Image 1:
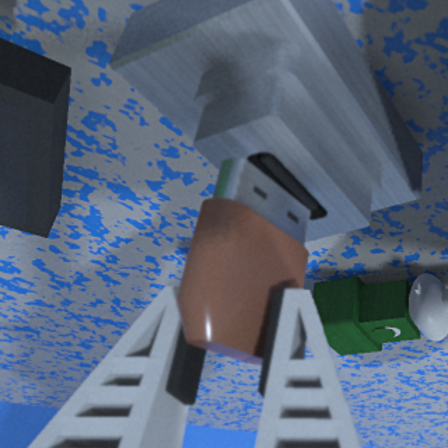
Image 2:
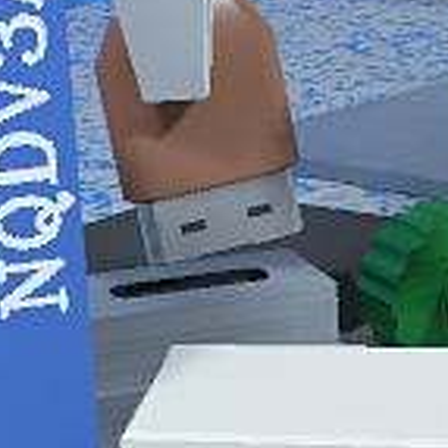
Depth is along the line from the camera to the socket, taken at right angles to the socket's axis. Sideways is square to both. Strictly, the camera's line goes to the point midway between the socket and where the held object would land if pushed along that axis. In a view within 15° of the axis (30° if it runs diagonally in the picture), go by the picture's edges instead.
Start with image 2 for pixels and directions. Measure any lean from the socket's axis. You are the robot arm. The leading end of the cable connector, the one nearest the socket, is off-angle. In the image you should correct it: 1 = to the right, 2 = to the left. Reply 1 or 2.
2
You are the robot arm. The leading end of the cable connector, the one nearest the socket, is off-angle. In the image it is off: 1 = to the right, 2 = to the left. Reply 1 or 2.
1
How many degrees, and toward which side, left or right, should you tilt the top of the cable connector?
8 degrees, right
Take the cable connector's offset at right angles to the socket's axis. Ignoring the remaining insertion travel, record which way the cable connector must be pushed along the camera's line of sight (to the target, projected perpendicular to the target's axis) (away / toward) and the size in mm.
Toward, 1.6 mm
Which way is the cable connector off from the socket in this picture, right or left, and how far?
Right, 5.3 mm
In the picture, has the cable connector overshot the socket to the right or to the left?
It has overshot to the right.
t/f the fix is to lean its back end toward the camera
true
